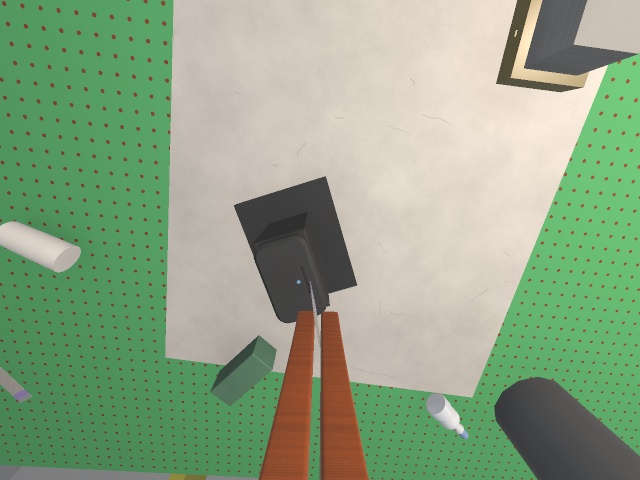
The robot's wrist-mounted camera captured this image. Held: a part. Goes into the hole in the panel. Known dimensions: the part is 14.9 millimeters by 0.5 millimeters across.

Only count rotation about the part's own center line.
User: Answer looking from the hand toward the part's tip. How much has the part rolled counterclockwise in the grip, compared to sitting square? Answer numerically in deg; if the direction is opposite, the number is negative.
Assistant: 12
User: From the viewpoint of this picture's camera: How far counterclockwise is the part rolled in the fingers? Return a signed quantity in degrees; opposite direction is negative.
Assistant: 12
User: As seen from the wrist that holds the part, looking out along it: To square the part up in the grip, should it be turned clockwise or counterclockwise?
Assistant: clockwise
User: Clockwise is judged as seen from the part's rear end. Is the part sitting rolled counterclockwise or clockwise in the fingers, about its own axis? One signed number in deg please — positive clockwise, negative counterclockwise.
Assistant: -12
